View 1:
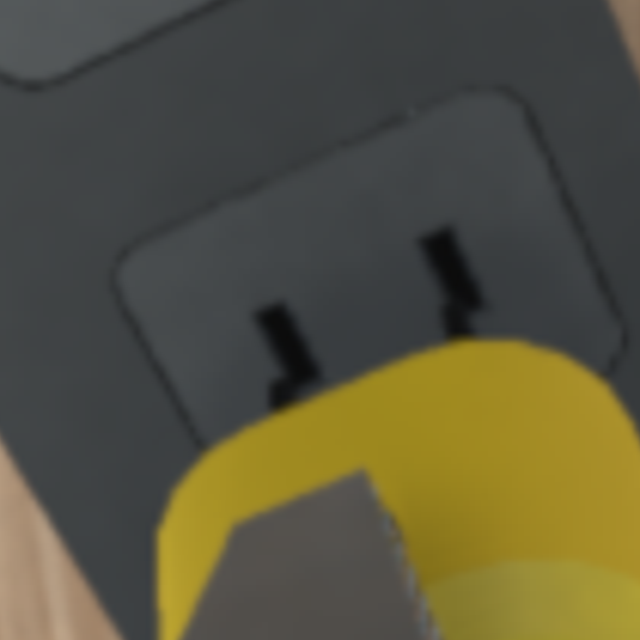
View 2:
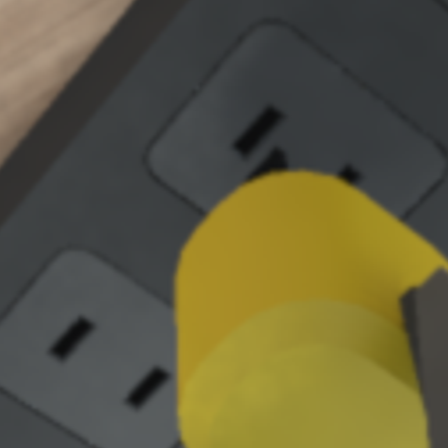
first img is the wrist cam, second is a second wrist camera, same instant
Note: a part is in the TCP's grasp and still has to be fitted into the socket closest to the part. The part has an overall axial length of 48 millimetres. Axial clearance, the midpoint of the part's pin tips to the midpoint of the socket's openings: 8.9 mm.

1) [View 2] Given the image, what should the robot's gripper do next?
It's lined up and straight, so guide it straight in.
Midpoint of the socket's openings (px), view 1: (371, 312)
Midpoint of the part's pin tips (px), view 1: (380, 375)
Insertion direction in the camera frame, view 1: [0.00, -0.59, 0.81]
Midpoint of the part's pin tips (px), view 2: (304, 198)
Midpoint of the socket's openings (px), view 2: (297, 162)
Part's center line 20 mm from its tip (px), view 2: (318, 288)
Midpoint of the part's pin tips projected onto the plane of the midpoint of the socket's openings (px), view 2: (298, 162)
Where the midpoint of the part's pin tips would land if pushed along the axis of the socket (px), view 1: (370, 315)
